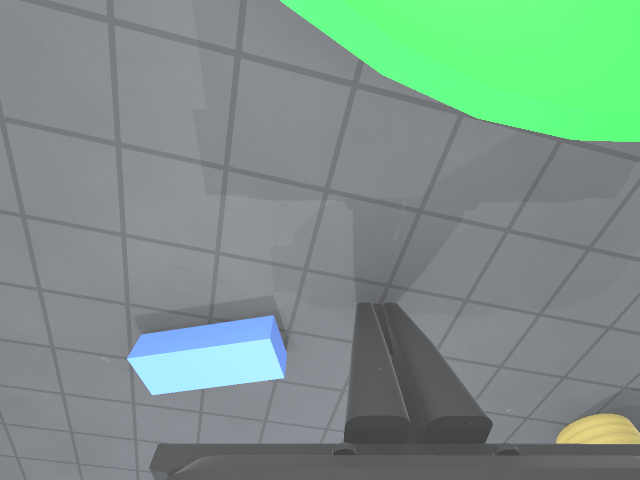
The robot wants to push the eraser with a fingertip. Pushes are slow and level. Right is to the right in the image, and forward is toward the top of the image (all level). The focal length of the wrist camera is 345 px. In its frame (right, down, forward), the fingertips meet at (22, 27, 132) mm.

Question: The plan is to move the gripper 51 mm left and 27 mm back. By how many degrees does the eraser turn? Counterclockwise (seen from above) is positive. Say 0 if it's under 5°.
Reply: -15

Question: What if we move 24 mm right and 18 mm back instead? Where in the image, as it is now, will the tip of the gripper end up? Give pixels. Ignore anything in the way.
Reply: (431, 343)

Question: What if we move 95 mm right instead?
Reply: (623, 309)

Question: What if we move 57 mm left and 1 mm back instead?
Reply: (228, 312)
